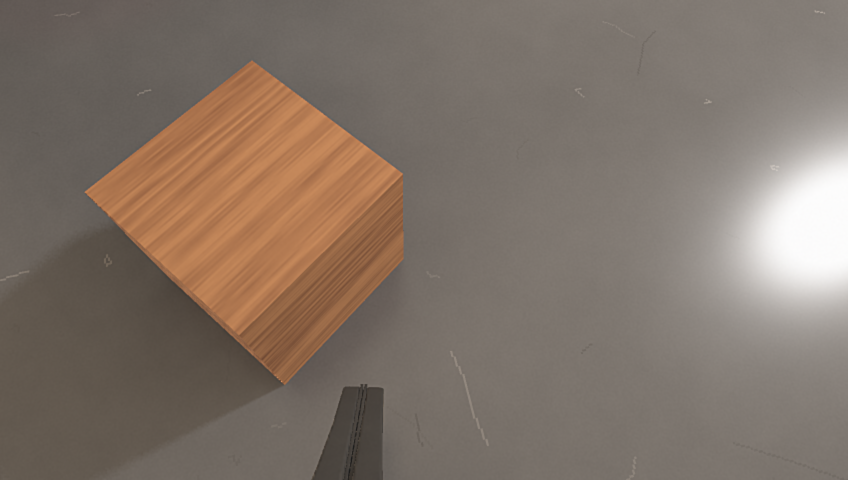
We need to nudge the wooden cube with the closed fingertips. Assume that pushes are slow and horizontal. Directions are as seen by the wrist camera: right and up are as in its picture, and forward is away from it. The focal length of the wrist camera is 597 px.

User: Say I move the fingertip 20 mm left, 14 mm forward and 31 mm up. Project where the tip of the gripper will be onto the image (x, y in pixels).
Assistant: (286, 256)

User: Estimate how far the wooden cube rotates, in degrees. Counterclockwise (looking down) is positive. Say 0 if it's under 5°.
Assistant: 0

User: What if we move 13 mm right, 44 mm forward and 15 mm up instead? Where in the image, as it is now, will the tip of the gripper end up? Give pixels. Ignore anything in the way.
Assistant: (422, 308)

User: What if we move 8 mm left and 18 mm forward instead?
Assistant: (340, 379)

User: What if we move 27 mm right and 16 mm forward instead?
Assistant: (479, 381)

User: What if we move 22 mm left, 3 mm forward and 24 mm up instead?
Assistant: (269, 287)
